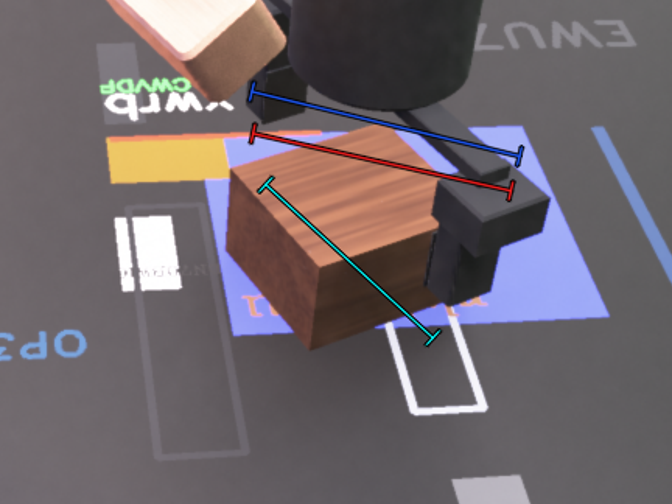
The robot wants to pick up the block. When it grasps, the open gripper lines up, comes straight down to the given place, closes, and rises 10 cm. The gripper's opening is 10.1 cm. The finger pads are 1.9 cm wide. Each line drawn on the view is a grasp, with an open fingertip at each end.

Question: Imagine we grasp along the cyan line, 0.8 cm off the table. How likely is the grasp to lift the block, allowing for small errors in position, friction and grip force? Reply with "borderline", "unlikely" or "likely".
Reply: likely
